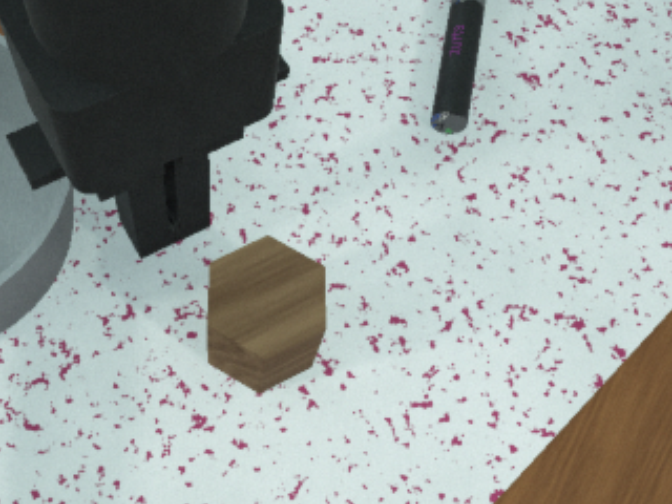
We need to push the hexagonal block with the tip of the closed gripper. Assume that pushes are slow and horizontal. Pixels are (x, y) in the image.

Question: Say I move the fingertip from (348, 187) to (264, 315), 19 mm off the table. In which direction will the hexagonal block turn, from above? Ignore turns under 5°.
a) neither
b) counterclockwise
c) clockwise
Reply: a
